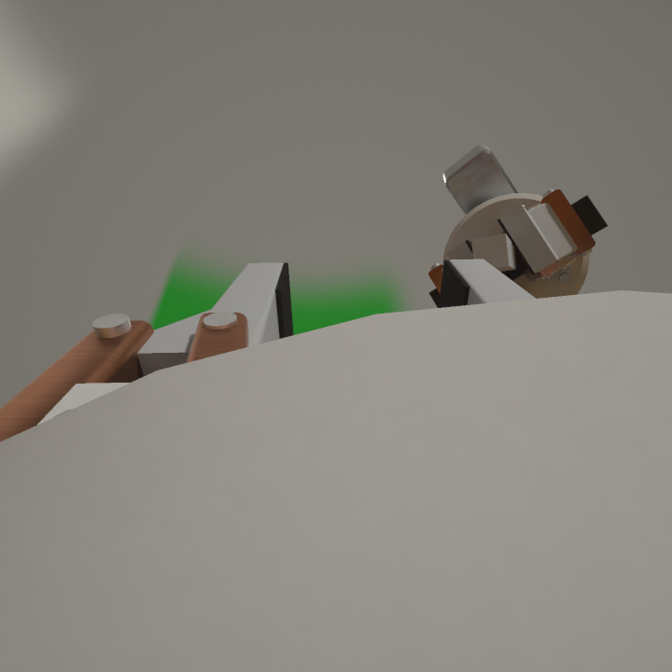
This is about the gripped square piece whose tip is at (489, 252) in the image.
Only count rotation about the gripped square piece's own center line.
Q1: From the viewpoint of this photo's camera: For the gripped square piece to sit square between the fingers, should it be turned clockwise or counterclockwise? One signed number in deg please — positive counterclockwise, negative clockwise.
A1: +24
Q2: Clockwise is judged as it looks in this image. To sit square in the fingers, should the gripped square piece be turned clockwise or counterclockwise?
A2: Counterclockwise
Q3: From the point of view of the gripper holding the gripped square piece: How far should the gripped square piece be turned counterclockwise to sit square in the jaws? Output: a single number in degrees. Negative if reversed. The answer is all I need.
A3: -24
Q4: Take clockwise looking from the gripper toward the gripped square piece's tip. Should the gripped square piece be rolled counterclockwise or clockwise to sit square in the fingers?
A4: Clockwise
